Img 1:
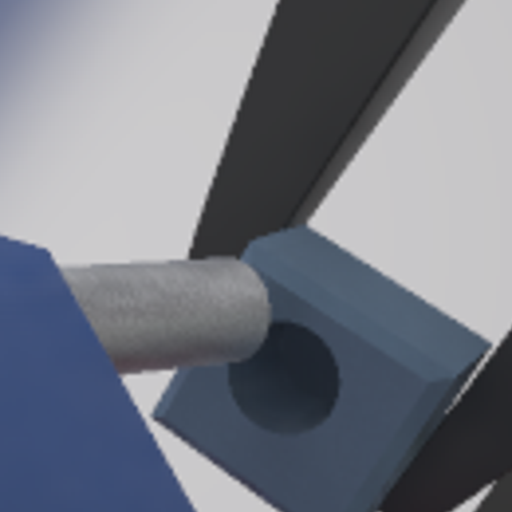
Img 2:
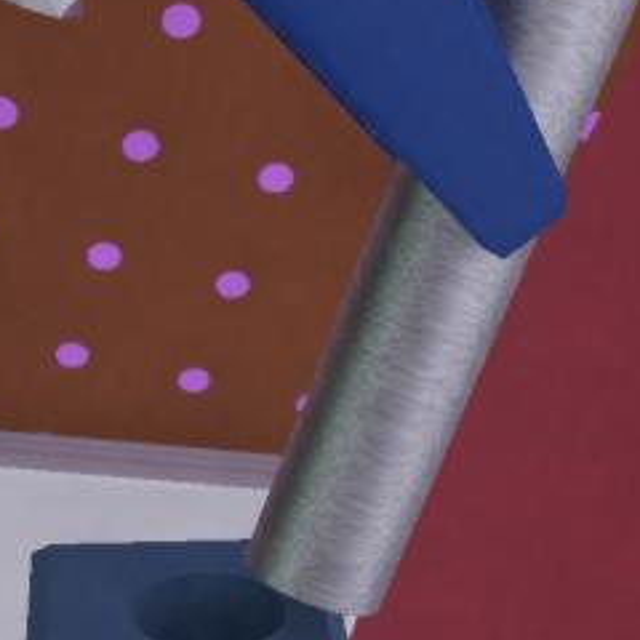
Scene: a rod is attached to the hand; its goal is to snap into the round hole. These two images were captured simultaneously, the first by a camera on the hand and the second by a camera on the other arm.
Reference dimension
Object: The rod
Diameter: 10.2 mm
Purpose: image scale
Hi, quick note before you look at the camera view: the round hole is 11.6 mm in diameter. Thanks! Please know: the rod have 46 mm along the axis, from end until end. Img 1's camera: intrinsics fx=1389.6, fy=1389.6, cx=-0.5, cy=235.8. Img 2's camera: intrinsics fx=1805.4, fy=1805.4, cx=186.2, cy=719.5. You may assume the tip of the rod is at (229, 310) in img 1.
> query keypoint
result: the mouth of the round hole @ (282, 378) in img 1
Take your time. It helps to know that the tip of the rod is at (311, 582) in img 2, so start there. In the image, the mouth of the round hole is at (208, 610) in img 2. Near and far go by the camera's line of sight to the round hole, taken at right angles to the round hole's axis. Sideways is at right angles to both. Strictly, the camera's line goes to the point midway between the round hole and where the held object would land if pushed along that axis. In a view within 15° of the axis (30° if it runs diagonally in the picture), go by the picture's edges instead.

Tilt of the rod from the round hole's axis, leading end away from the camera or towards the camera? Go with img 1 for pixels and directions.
towards
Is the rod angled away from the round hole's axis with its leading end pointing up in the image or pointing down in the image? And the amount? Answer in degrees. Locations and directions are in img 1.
down, 14°
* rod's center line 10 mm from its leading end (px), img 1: (155, 316)
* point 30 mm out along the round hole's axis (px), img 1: (160, 449)
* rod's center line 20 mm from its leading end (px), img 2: (421, 312)
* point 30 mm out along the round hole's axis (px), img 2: (209, 205)
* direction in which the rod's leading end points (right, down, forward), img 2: [-0.34, 0.86, 0.38]
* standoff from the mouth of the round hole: 4.5 mm
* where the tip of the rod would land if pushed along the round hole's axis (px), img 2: (309, 637)
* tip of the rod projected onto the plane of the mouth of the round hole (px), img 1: (246, 303)
